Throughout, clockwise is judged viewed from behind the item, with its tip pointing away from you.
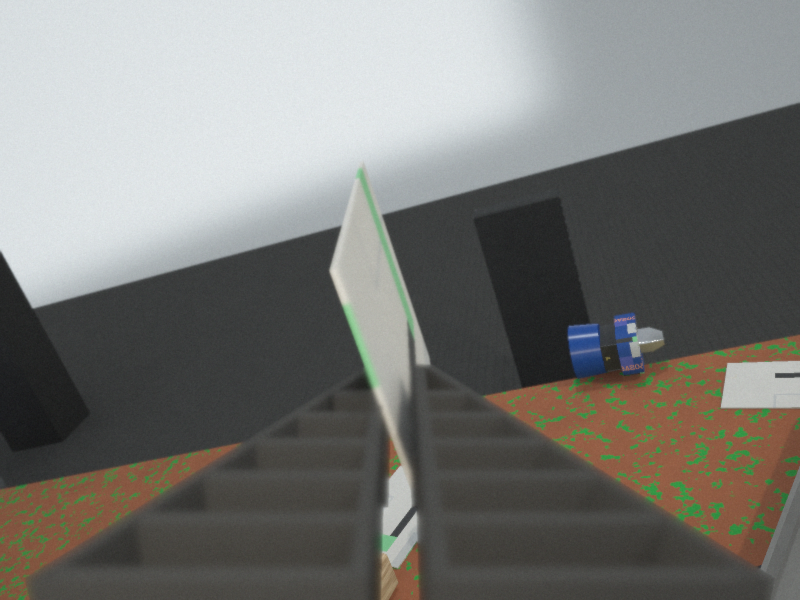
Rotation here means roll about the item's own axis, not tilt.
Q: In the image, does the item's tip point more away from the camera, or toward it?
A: away

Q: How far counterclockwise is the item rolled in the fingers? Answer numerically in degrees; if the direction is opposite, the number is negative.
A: 18
